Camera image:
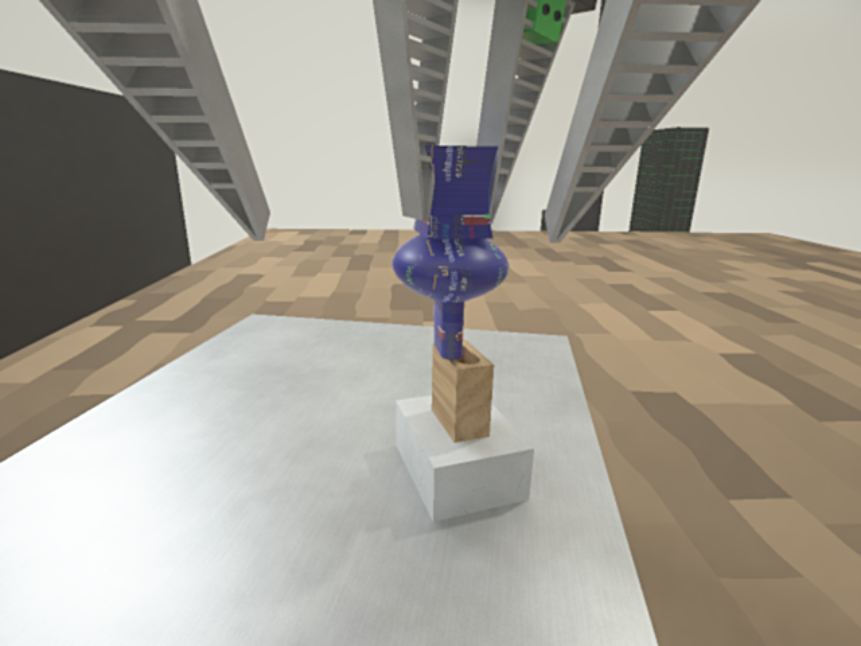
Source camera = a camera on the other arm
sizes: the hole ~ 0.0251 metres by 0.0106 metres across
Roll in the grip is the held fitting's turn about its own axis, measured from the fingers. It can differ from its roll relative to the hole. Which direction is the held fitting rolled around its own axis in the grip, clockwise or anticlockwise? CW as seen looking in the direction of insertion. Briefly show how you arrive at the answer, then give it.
Across its tip, its midline runs from [437, 350] to [457, 349]
Square in the fingers, that would run from [440, 352] to [454, 347]
So it's rolled about 30° clockwise
Final answer: clockwise

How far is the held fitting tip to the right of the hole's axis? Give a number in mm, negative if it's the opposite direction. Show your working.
Tip at [447, 350], hole at [461, 353]
Gap along the axis ≈ 2.6 mm
Pushed straight in, it lands at [447, 355]
Its miss has a component of 14.3 px to the left
Scale that way ≈ 2.14 px/mm
Offset = 14.3 / 2.14 = 6.7 mm
Final answer: -6.7

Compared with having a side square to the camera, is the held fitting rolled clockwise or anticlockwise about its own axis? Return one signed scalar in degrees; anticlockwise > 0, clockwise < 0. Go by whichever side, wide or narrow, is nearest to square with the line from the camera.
+14

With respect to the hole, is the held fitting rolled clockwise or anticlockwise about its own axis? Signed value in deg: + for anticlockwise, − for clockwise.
-7

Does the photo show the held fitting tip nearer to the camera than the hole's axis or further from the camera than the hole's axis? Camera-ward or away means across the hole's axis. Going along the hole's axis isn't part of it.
nearer

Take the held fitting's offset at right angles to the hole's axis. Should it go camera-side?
No.

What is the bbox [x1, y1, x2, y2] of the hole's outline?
[445, 343, 479, 363]

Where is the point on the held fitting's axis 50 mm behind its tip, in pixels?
[450, 242]

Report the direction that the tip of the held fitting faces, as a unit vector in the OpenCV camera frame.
[-0.02, 0.95, 0.32]

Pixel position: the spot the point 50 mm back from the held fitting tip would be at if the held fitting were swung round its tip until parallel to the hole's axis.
[450, 242]

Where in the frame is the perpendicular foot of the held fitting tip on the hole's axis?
[462, 348]

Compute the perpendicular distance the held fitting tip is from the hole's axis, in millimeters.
7.3 mm
